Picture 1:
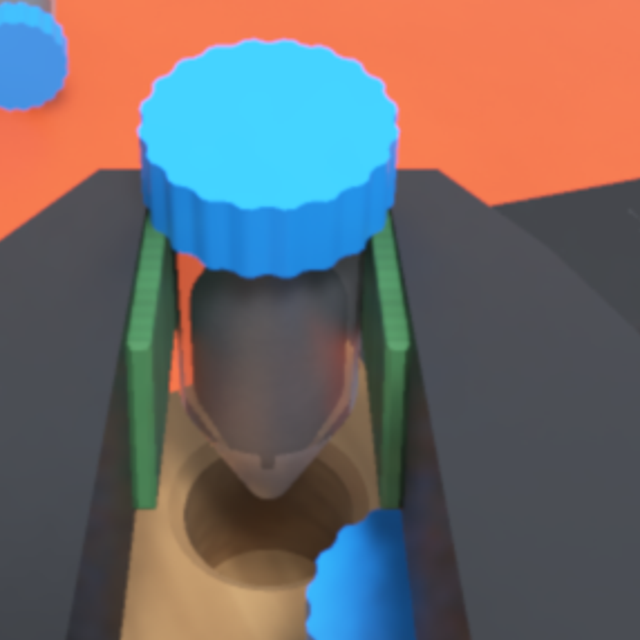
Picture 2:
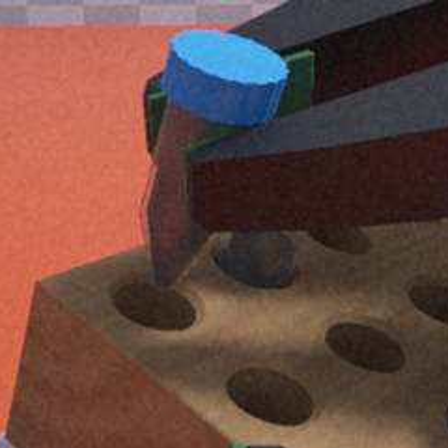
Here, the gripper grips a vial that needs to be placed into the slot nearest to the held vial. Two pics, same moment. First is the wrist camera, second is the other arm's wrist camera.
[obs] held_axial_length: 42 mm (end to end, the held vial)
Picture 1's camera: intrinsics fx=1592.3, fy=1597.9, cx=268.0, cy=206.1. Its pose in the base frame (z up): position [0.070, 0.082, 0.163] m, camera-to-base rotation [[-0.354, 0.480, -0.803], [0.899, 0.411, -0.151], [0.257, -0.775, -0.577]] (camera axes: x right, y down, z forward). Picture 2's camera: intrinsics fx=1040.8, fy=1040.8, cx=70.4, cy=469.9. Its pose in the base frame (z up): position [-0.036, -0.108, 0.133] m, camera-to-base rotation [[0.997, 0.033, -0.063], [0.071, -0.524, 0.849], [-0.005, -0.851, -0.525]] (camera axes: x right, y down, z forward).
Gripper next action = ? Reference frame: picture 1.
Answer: It's lined up and straight, so guide it straight in.
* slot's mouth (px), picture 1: (268, 504)
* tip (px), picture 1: (268, 481)
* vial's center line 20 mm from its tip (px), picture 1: (268, 330)
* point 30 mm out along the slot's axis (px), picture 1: (268, 273)
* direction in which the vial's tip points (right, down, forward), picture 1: [0.00, 0.72, 0.69]
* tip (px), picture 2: (161, 285)
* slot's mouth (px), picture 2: (157, 300)
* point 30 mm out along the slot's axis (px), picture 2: (202, 150)
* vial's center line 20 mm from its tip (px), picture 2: (191, 186)
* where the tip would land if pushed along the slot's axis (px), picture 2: (157, 300)
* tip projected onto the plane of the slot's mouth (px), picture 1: (268, 504)
